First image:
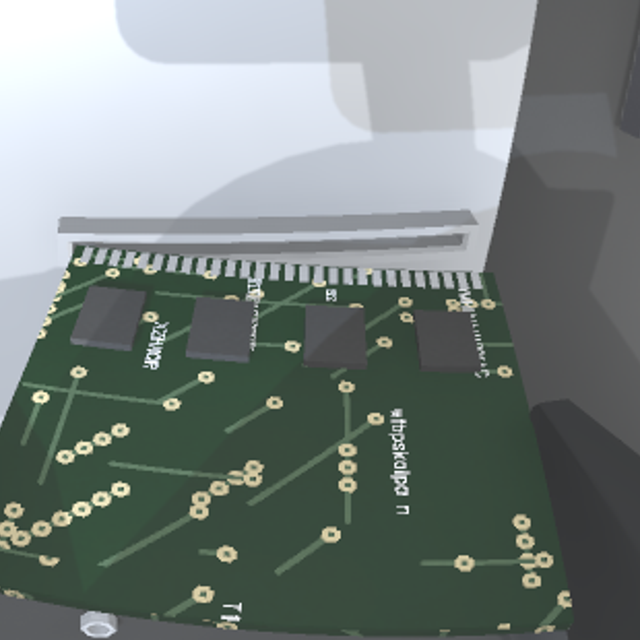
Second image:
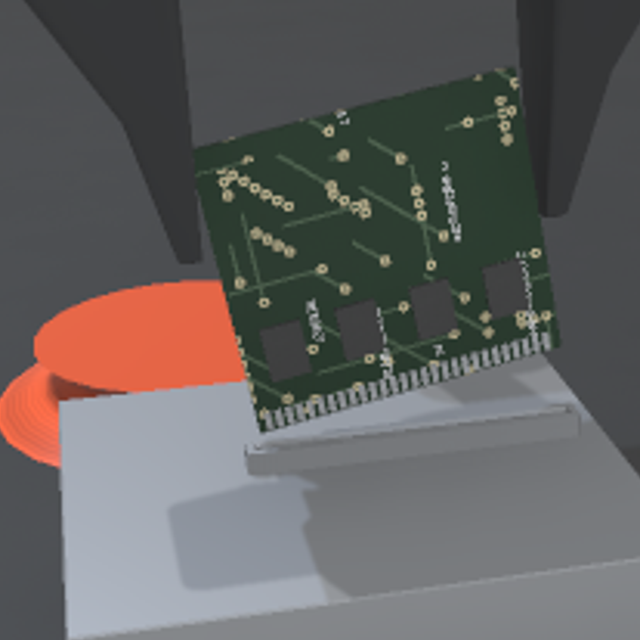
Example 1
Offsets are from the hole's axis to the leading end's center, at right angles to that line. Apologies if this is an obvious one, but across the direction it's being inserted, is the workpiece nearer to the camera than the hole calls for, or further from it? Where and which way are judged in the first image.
nearer
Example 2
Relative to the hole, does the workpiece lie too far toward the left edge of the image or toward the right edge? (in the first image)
It lies too far toward the right edge.
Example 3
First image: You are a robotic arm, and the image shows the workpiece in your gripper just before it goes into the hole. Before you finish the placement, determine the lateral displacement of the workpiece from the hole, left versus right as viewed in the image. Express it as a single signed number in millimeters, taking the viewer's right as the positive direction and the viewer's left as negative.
+0.8 mm
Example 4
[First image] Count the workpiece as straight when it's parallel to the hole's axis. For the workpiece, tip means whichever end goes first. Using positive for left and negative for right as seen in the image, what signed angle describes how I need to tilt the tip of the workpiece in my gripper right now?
10.4°
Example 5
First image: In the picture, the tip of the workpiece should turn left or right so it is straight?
left
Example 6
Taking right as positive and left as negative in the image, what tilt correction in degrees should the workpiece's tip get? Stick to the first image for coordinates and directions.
-10.4°
